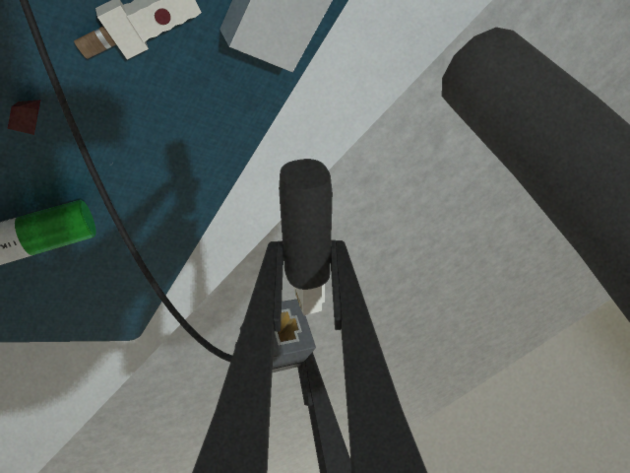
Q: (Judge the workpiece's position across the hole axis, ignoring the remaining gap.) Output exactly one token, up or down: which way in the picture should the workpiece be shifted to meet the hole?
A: down
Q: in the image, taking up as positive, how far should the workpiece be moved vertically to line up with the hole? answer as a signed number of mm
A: -0.7 mm
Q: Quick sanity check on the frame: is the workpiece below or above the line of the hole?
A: Above
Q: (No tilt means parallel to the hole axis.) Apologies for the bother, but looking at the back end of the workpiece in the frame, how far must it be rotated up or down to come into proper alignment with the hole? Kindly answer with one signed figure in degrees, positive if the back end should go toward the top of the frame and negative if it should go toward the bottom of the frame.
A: -12°
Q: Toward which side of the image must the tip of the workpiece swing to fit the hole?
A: Left
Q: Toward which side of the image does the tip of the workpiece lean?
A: Right
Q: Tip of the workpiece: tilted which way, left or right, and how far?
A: 19° to the right
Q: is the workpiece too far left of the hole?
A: no
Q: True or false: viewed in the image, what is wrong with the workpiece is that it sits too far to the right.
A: True
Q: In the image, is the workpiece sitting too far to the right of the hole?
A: Yes
